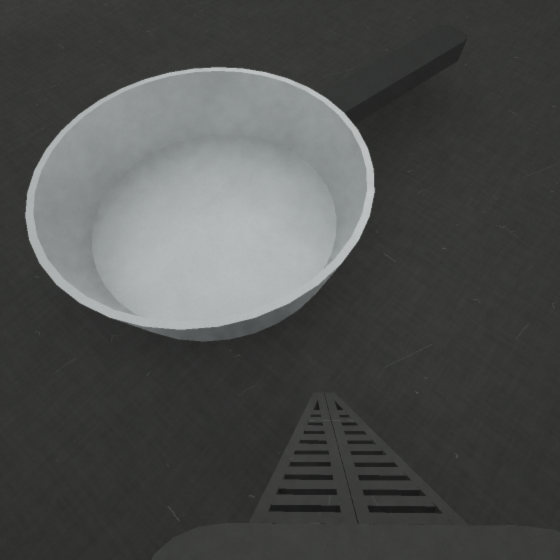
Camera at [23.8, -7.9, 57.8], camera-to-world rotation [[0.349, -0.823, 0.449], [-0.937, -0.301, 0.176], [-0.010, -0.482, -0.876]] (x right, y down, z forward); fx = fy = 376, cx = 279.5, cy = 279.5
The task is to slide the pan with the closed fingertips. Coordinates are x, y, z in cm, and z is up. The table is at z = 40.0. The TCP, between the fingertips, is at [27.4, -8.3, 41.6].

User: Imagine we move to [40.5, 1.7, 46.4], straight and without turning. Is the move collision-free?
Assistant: No.
